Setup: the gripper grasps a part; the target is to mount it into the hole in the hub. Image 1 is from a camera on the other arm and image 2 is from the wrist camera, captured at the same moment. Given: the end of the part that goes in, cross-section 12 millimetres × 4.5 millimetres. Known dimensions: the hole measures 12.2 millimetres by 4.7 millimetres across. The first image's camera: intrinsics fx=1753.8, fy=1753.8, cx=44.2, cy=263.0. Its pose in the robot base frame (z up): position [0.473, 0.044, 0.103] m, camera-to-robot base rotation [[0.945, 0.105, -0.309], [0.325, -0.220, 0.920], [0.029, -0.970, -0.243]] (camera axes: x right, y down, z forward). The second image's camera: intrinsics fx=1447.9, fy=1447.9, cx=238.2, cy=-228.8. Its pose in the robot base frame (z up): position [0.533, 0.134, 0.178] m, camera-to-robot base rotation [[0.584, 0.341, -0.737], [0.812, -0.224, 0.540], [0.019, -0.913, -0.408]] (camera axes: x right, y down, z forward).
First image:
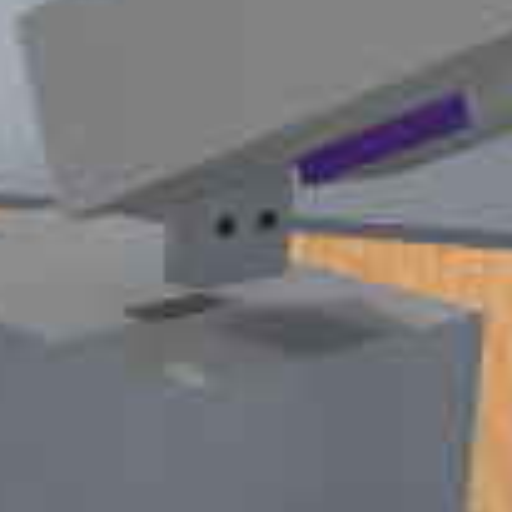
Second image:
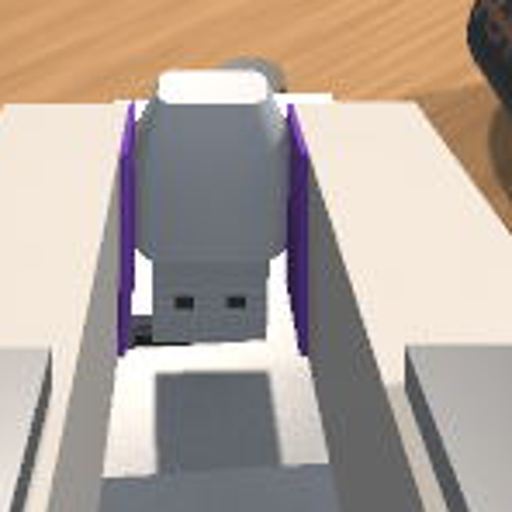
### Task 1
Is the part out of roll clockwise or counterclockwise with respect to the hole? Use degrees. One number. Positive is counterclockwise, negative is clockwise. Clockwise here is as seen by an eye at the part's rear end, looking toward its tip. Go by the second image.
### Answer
-4.0

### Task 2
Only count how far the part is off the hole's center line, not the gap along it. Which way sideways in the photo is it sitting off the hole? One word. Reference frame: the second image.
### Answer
right

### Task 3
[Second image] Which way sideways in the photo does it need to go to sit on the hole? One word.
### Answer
left

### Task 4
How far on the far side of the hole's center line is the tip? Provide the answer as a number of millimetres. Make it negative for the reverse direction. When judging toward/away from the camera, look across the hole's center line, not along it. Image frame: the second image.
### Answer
-3

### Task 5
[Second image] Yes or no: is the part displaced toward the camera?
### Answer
Yes
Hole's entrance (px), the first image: (179, 306)
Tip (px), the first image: (226, 277)
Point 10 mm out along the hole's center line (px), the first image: (184, 202)
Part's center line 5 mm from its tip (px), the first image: (229, 225)
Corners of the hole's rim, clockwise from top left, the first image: (115, 310), (207, 291), (242, 301), (150, 321)
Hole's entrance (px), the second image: (178, 329)
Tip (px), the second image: (209, 327)
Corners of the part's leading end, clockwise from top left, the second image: (152, 311), (265, 311), (266, 343), (151, 344)
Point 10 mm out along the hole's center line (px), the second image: (178, 257)
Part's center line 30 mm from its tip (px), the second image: (212, 93)
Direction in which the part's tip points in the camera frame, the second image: [-0.02, 0.91, 0.41]
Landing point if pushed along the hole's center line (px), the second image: (208, 348)
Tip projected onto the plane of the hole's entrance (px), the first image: (224, 307)
